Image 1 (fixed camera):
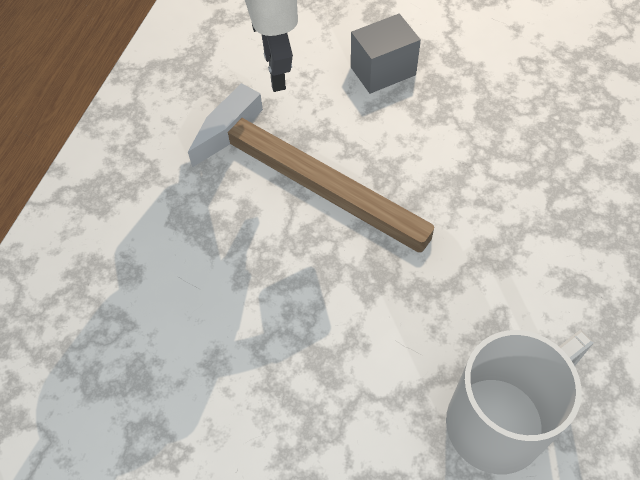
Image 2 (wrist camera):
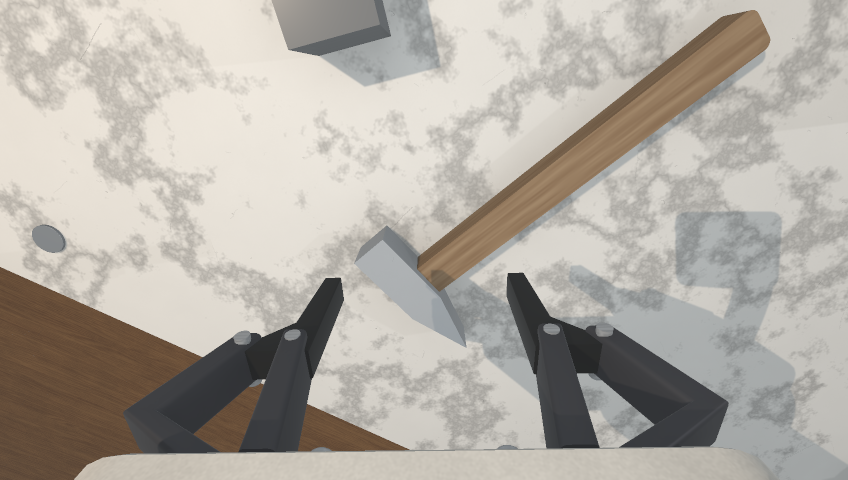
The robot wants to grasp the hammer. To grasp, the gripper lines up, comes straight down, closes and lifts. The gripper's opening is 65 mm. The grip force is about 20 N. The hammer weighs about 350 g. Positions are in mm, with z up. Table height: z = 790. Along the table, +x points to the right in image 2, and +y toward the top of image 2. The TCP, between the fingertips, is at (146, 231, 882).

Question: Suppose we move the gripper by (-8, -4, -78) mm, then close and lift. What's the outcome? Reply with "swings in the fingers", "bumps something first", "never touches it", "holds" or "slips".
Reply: bumps something first

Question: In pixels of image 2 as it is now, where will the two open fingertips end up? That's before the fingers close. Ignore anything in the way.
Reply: (358, 226) and (468, 223)

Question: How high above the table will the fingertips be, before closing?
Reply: 13 mm
